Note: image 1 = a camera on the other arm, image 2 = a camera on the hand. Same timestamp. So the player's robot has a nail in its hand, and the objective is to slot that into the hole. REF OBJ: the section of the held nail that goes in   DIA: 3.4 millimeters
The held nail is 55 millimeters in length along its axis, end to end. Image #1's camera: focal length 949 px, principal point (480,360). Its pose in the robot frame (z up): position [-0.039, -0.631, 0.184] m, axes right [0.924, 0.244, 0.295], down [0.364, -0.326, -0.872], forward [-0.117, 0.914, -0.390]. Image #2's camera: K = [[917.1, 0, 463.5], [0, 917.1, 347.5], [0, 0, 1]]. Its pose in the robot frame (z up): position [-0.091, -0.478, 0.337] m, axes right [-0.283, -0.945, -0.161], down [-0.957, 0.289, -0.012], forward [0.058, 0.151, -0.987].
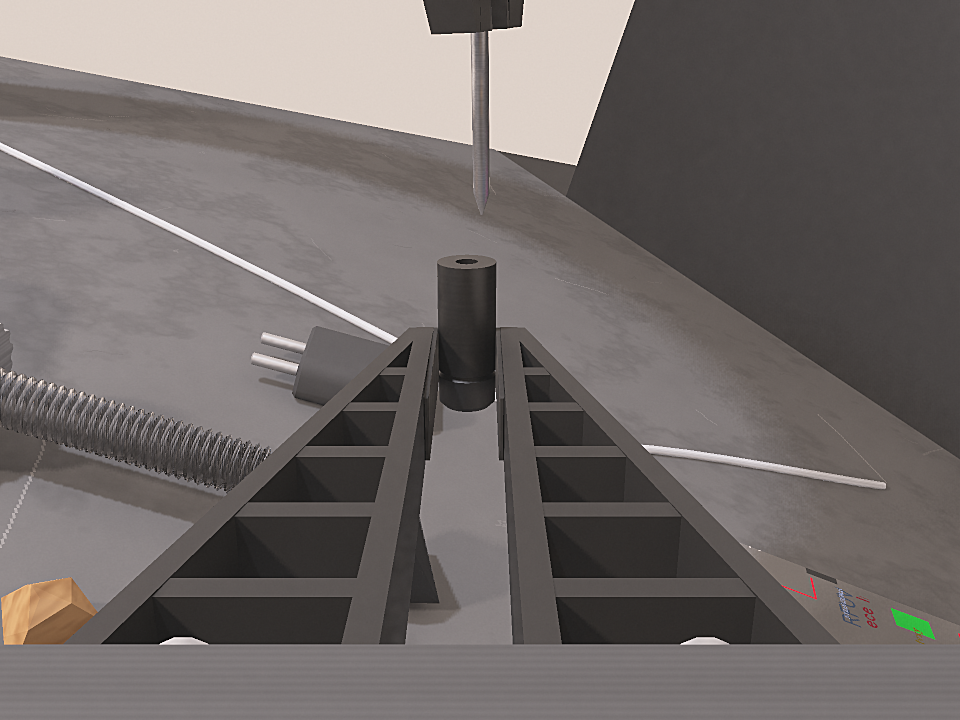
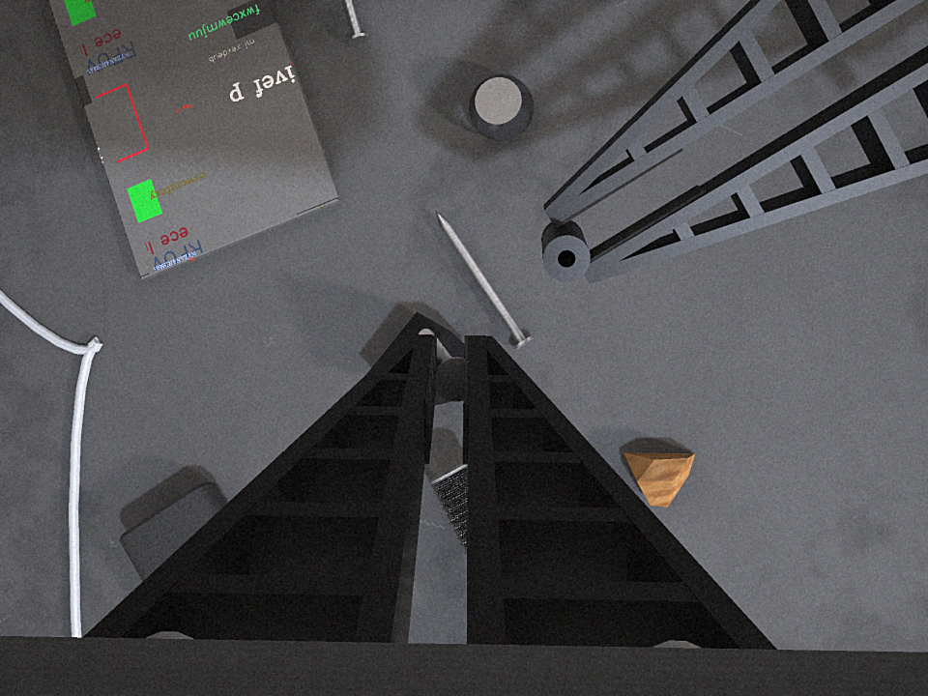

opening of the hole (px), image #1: (466,261)
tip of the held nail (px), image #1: (481,214)
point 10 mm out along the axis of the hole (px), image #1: (466,204)
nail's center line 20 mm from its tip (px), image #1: (480,121)
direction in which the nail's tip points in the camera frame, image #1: [0.01, 0.83, 0.55]
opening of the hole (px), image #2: (566,258)
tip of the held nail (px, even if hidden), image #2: (423,333)
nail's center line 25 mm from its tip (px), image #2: (436,351)
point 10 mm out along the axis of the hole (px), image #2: (568,267)
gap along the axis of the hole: 1.3 mm
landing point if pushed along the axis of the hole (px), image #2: (424,331)
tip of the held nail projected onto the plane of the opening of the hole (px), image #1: (481,220)
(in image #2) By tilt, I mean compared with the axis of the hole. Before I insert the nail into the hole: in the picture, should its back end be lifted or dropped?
Dropped
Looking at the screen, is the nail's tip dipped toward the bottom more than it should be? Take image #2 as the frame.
Yes
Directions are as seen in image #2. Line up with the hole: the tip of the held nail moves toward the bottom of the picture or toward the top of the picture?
up
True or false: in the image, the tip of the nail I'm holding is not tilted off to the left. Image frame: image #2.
False
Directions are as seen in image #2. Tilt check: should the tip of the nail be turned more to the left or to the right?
right
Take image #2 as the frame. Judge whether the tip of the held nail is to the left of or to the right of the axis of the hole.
left
